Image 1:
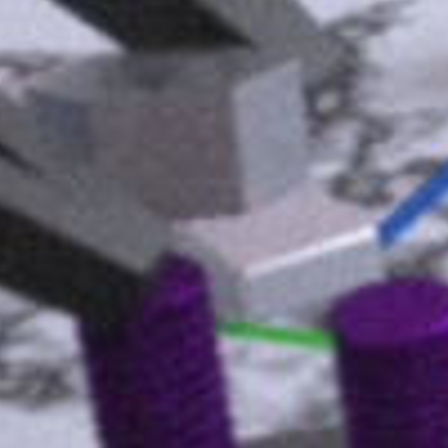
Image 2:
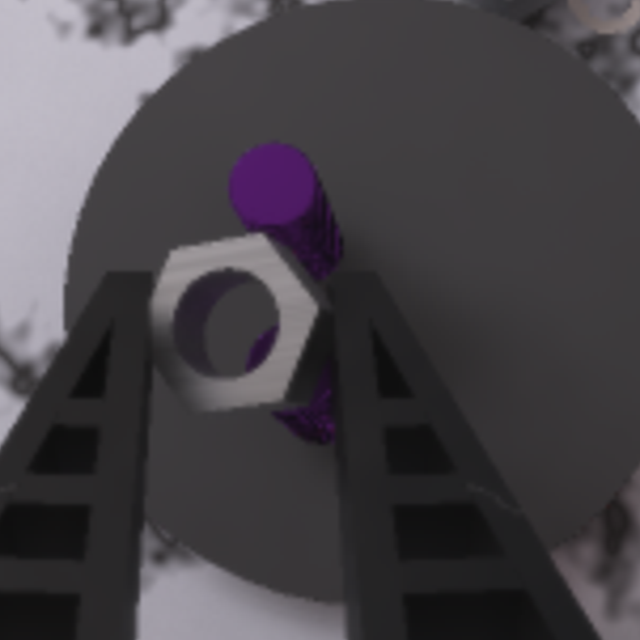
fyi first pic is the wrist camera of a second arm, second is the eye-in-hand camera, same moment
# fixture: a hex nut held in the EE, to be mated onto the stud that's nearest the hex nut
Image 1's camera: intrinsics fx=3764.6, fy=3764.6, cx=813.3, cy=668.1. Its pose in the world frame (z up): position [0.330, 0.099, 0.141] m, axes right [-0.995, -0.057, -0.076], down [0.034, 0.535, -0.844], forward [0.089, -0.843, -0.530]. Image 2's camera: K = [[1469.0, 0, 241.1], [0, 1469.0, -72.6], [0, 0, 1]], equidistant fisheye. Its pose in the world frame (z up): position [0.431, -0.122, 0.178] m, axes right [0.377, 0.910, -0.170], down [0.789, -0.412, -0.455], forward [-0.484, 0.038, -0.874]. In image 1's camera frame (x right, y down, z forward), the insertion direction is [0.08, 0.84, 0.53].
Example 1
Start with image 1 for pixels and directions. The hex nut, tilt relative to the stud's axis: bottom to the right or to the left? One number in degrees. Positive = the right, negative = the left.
-3
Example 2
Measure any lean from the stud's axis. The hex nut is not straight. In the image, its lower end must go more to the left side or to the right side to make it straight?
right
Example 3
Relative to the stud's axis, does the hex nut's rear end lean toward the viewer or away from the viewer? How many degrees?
away, 10°
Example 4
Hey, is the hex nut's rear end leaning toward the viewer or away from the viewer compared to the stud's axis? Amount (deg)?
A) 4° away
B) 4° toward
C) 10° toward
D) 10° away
D
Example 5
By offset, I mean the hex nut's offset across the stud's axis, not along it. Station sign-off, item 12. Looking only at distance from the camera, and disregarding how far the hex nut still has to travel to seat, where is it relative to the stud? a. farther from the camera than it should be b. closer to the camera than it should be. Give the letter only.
a
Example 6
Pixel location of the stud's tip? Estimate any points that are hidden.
(136, 279)
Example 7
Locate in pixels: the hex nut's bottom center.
(177, 194)
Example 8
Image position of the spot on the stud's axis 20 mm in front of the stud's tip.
(84, 5)
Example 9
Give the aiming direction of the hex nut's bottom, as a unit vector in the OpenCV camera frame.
[0.07, 0.93, 0.36]
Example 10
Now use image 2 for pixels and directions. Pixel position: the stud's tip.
(292, 366)
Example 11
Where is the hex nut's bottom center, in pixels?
(255, 334)
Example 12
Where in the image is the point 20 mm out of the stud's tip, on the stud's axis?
(261, 327)
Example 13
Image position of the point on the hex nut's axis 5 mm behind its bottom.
(238, 328)
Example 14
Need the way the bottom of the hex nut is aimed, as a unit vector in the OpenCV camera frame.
[0.34, 0.37, 0.87]
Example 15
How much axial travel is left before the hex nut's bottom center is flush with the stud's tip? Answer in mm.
5.3 mm
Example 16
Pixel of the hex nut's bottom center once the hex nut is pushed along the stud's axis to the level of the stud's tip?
(263, 344)
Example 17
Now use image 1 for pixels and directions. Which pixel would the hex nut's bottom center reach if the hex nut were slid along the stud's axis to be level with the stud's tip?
(190, 265)
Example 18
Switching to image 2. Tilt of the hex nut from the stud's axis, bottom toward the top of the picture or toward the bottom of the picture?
up
